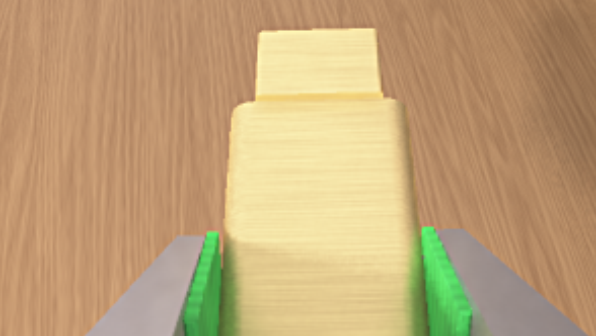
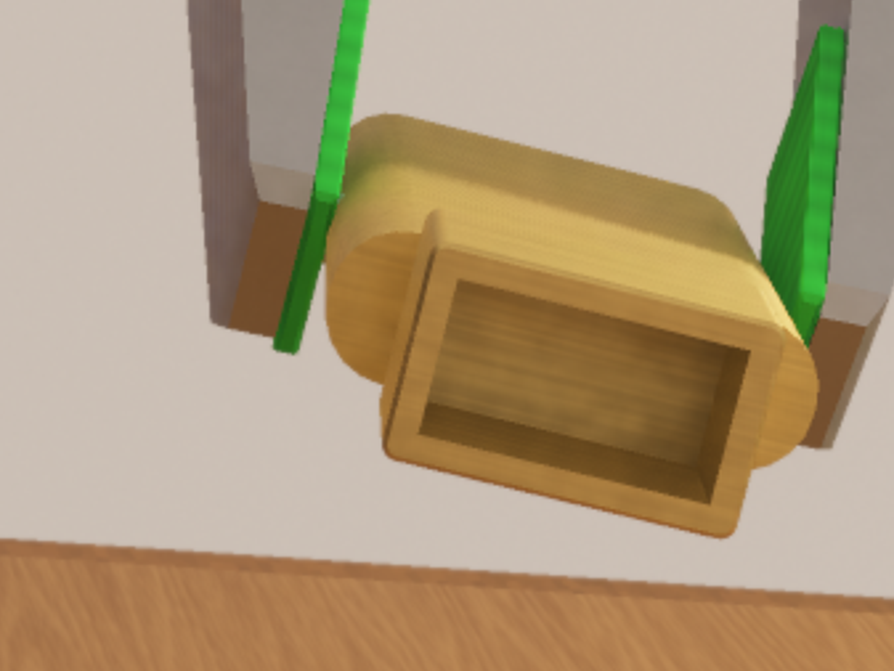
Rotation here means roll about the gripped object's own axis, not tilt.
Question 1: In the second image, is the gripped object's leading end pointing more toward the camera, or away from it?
Toward

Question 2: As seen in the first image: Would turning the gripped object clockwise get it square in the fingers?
Yes

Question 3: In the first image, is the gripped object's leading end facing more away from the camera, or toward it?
Away
